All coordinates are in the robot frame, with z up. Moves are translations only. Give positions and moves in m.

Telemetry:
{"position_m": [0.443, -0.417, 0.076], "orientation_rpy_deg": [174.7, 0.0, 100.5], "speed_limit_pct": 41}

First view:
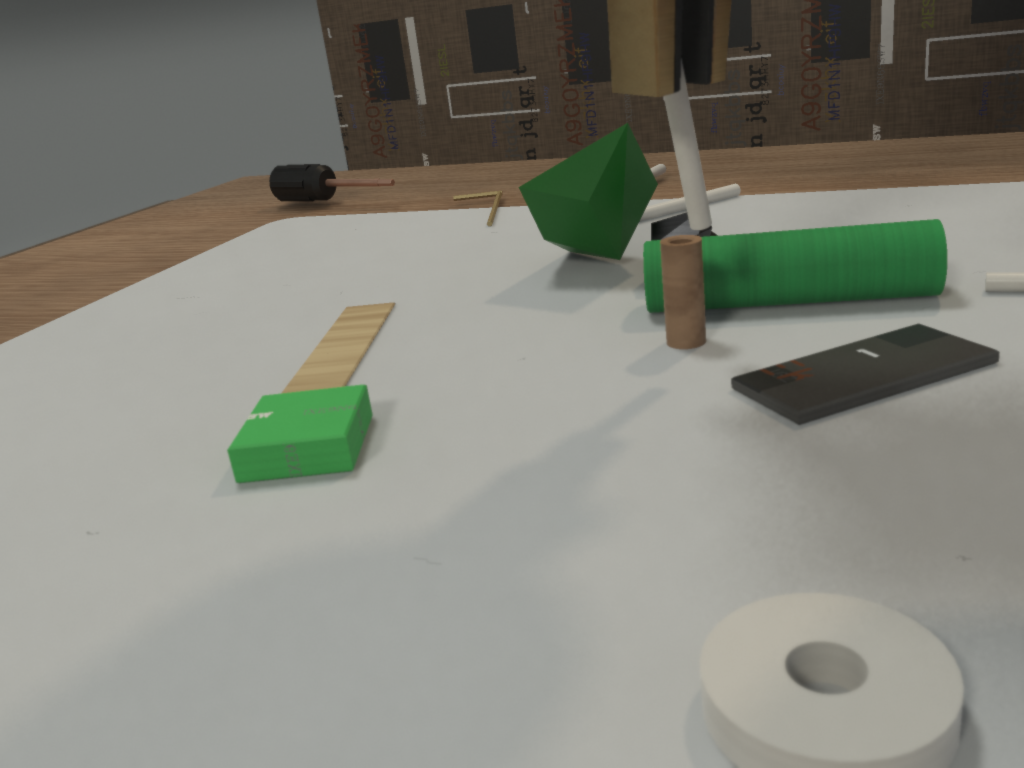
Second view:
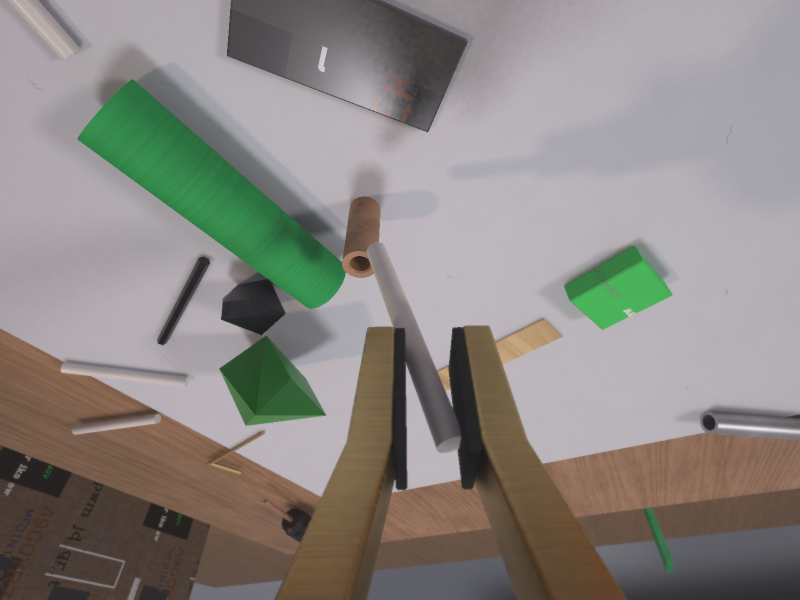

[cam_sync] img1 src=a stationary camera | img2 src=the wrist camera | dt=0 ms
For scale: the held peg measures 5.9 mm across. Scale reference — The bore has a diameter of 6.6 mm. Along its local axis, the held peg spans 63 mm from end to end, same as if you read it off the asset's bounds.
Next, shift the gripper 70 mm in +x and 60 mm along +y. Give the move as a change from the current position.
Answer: [0.070, 0.060, 0.000]
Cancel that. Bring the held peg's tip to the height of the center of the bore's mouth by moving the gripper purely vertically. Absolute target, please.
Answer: [0.443, -0.417, 0.069]
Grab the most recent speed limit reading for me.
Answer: 41%
